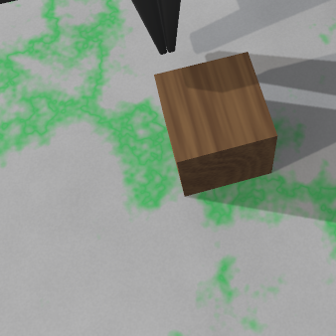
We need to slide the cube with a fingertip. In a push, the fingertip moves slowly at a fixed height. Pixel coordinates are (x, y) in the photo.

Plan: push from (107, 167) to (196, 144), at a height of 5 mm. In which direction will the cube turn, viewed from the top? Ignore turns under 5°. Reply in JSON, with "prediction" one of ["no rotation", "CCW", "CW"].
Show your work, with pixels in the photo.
In the photo, it goes mostly right.
The center of mass is at (215, 126). Projected to the push's height, it's at (216, 138).
The push's line passes through the center of mass.
Pushing right, through the center of mass, slides it with almost no turn.
Answer: {"prediction": "no rotation"}
